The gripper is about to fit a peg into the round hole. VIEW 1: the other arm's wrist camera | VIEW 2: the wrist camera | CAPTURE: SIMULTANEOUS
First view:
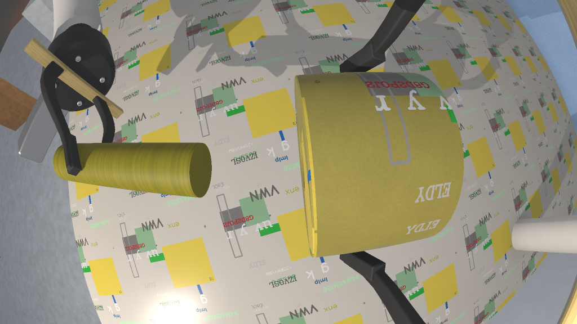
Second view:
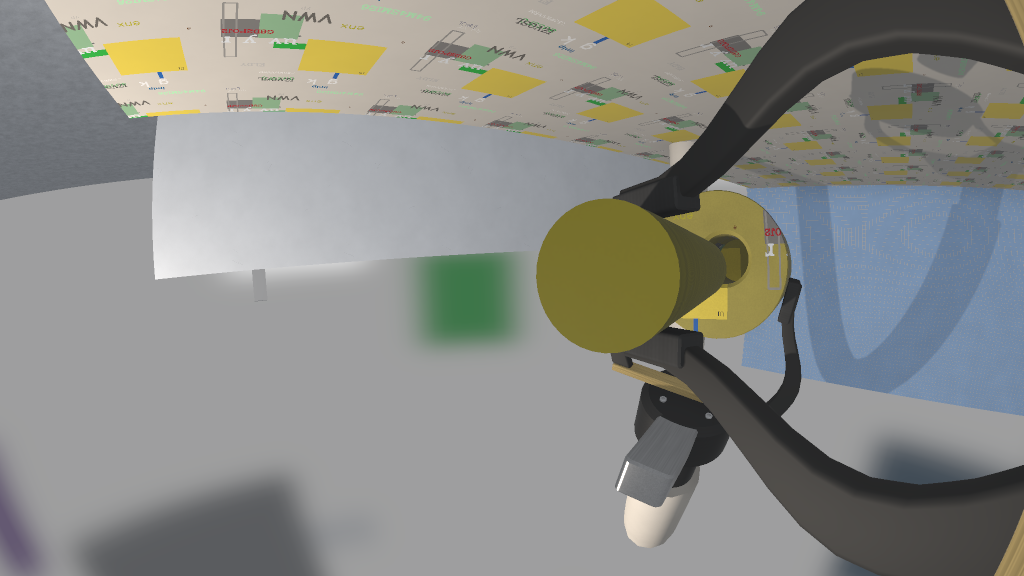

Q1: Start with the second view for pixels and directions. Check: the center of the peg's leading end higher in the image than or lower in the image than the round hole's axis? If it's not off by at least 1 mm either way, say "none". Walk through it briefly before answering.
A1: Tip at (697,268), round hole at (724,258)
Gap along the axis ≈ 46.5 mm
Pushed straight in, it lands at (719,268)
Its miss has a component of 9.9 px toward the bottom of the picture
Scale that way ≈ 1.9 px/mm
Offset = 9.9 / 1.9 = 5.2 mm
Final answer: lower

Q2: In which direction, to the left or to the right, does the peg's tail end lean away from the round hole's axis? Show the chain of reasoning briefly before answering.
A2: Tip at (697,268)
50 mm back along its center line: (676,270)
If it were straight, that would be at (657,269)
The difference has a component of 18.9 px to the right
At about 2.94 px/mm, that's 18.9 / 2.94 = 6.4 mm
Its tail end leans asin(6.4 / 50) = 7° that way, so its tip points to the left
Final answer: right

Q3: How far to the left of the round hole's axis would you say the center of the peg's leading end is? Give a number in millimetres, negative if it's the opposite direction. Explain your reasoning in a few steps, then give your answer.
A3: Tip at (697,268), round hole at (724,258)
Gap along the axis ≈ 46.5 mm
Pushed straight in, it lands at (719,268)
Its miss has a component of 4.5 px to the left
Scale that way ≈ 1.78 px/mm
Offset = 4.5 / 1.78 = 2.5 mm
Final answer: 2.5

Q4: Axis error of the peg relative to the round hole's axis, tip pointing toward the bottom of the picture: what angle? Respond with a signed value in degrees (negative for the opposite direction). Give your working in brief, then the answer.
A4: Tip at (697,268)
50 mm back along its center line: (676,270)
If it were straight, that would be at (657,269)
The difference has a component of 0.8 px toward the bottom of the picture
At about 3.19 px/mm, that's 0.8 / 3.19 = 0.3 mm
Its tail end leans asin(0.3 / 50) = 0° that way
Final answer: 0
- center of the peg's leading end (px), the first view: (201,170)
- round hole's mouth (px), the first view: (301,158)
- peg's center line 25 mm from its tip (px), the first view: (158,167)
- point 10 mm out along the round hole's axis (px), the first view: (280,160)
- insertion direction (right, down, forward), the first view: [1.00, -0.09, -0.02]
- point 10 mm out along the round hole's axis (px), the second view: (720,258)
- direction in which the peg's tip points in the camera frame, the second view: [0.56, -0.05, 0.83]
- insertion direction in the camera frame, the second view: [0.66, -0.04, 0.75]
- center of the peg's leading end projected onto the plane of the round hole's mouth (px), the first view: (302,161)
